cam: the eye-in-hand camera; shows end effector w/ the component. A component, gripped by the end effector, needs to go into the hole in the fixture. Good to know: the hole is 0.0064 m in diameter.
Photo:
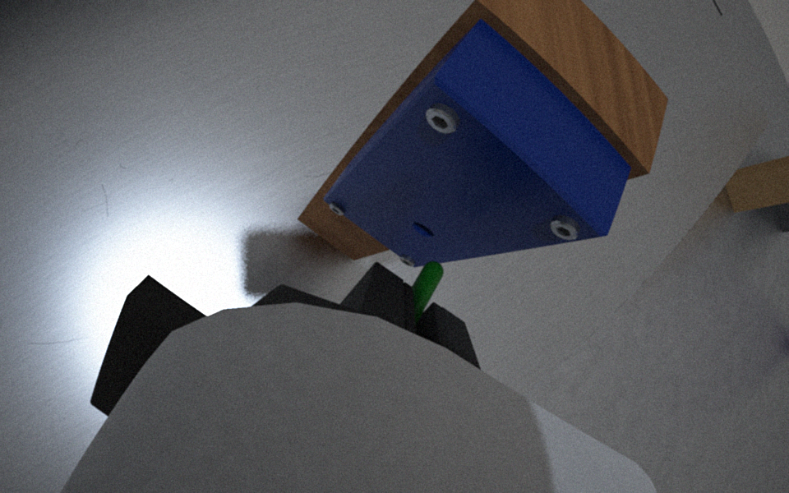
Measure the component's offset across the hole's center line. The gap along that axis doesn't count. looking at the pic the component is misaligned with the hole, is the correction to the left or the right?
to the left

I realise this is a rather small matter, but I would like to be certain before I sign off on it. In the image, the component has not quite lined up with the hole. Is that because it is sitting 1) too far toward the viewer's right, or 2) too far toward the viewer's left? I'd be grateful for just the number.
1

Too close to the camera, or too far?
Too close.

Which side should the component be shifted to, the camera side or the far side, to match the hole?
The far side, 7.4 mm.

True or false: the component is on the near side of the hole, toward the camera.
True

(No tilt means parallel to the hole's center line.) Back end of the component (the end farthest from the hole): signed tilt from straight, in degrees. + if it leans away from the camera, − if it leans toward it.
-15°

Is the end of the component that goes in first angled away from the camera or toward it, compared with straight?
away
